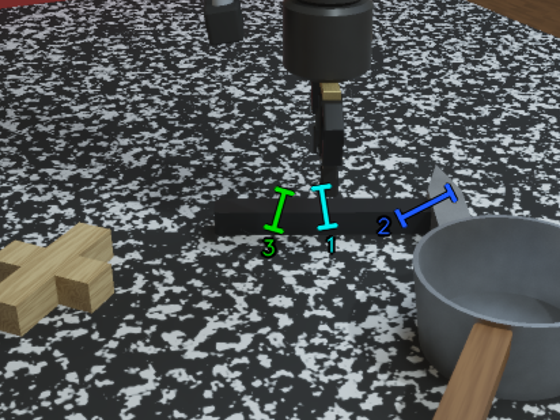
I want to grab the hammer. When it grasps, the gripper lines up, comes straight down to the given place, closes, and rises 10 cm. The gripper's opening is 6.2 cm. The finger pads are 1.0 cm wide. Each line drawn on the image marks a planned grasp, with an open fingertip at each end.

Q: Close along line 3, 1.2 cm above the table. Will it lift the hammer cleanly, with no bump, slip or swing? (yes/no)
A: no
